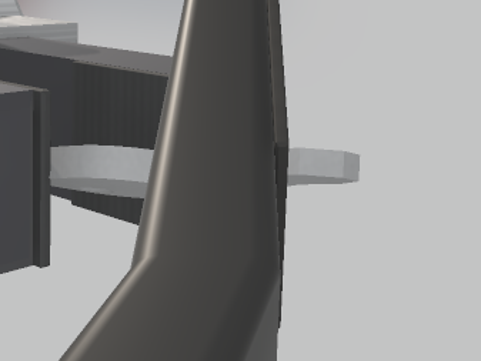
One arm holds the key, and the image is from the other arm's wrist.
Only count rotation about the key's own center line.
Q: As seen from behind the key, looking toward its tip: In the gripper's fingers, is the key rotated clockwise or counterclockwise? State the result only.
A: Counterclockwise

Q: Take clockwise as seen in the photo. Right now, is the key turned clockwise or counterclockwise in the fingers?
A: Clockwise

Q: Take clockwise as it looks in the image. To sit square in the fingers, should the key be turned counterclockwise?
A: Yes

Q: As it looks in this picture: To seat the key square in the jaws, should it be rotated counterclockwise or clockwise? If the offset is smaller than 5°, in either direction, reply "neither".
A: Counterclockwise
